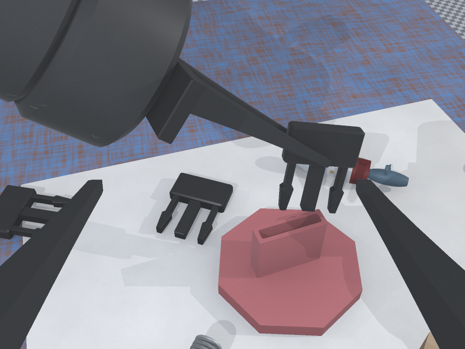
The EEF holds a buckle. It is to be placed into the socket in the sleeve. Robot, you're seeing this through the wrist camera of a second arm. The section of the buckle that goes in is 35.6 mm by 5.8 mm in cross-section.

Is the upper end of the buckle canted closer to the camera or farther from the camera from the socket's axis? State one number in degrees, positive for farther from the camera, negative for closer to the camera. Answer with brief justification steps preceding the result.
If it were straight, the buckle would be seen about 41° from end-on
It's seen about 60° from end-on
Its upper end leans 60 - 41 = 19° farther from the camera, so its bottom points closer to the camera
Answer: +19

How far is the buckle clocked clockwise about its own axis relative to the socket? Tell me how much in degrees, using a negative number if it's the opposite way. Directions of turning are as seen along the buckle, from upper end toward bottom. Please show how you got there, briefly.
Across its bottom, its midline runs from (278, 207) to (334, 210)
Matched to the socket, that would run from (281, 211) to (331, 206)
So it's rolled about 16° clockwise
Answer: +16

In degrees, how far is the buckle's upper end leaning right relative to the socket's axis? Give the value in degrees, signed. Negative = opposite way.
+4

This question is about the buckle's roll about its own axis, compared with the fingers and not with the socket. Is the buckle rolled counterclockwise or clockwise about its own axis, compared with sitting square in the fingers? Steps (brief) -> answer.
Across its bottom, its midline runs from (278, 207) to (334, 210)
Square in the fingers, that would run from (281, 211) to (331, 206)
So it's rolled about 16° clockwise
Answer: Clockwise

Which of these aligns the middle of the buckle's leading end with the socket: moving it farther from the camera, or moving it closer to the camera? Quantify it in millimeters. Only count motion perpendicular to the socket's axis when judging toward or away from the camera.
9.6 mm closer

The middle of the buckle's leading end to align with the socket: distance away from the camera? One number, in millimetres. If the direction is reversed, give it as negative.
-9.6
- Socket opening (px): (290, 225)
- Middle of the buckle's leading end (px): (306, 209)
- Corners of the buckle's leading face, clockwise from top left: (278, 204), (332, 207), (335, 213), (279, 210)
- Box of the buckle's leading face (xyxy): [278, 204, 335, 213]
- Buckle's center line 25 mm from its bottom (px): (316, 169)
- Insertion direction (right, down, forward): [0.00, 0.70, 0.72]
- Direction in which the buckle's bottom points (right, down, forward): [-0.14, 0.87, 0.47]
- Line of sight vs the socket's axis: 39 degrees
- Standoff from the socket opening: 5.1 mm
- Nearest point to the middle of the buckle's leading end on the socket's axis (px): (291, 219)
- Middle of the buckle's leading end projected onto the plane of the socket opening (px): (305, 214)
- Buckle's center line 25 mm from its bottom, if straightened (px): (312, 178)
